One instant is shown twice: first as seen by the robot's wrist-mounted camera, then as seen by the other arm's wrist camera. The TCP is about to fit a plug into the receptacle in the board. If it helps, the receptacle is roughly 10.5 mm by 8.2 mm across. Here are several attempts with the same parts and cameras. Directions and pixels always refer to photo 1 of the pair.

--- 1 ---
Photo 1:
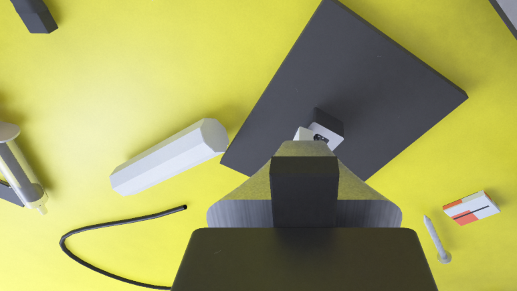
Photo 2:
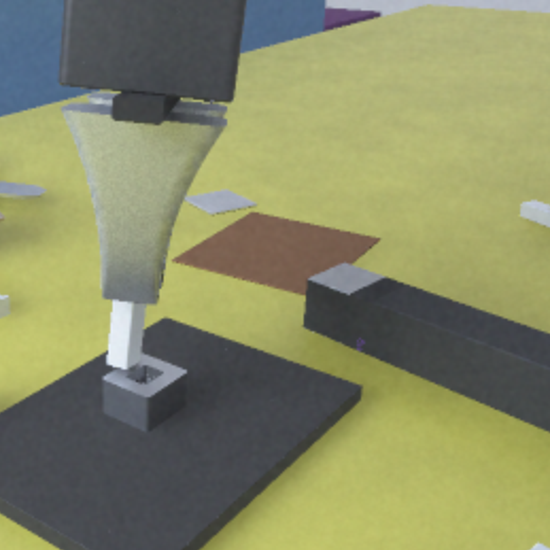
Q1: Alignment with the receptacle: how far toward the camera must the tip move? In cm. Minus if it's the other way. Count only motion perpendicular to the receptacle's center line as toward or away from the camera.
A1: -0.44

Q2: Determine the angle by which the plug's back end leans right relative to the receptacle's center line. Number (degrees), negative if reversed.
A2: +4

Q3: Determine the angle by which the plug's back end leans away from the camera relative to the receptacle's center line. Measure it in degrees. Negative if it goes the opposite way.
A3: -9

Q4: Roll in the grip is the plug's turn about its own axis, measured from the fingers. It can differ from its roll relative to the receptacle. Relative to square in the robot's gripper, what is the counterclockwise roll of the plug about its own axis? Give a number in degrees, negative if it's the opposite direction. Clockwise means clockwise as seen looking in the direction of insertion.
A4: -22

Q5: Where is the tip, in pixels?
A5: (302, 136)

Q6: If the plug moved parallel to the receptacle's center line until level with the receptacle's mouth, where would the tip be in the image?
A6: (303, 134)

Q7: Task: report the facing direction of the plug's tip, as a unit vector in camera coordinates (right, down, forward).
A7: [0.00, -0.56, 0.83]

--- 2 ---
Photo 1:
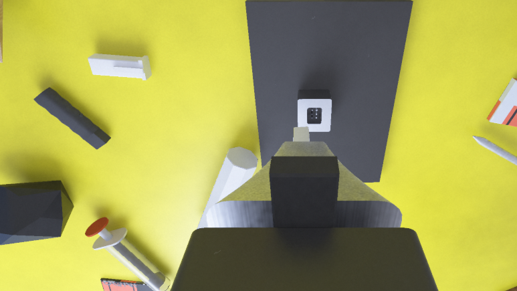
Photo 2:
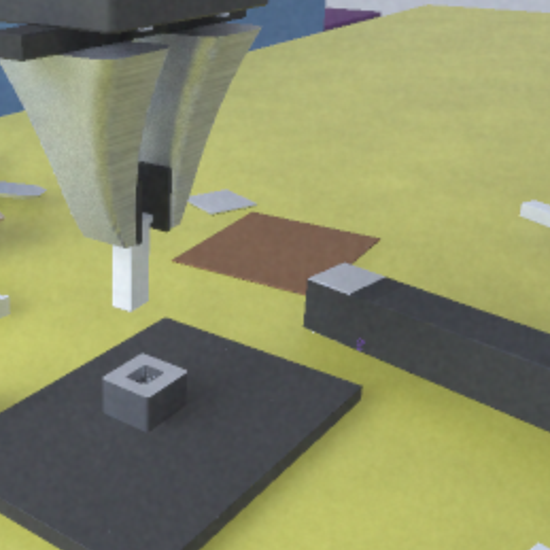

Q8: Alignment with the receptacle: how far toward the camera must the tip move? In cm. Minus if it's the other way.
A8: -0.20

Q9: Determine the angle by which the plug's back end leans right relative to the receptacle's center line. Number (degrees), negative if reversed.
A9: +1

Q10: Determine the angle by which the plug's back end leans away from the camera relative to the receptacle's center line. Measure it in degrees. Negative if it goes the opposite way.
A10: +1

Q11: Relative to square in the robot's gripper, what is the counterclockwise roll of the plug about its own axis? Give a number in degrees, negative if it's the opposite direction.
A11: +3

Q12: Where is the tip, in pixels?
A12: (301, 134)

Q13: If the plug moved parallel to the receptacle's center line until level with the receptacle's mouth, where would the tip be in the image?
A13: (301, 113)

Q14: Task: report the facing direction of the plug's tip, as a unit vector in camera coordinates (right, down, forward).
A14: [-0.03, -0.58, 0.82]

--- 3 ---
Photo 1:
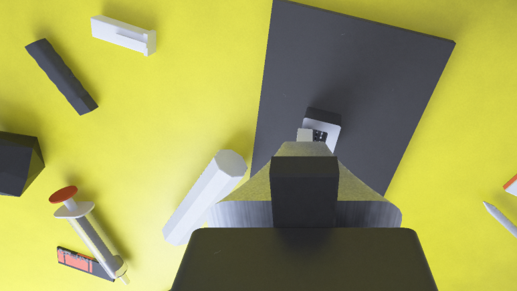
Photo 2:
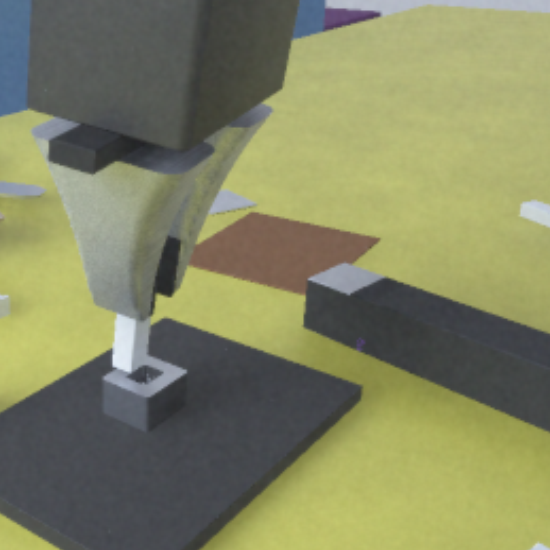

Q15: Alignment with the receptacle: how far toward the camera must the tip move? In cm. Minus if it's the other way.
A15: -0.06

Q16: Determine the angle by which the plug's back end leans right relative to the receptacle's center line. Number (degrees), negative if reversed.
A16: +6

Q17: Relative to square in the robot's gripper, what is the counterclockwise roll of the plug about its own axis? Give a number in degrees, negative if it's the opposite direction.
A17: -4

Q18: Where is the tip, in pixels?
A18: (304, 136)

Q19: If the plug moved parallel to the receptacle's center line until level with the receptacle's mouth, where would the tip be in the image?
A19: (305, 135)

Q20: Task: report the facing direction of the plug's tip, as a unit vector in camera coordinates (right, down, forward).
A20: [0.04, -0.54, 0.84]
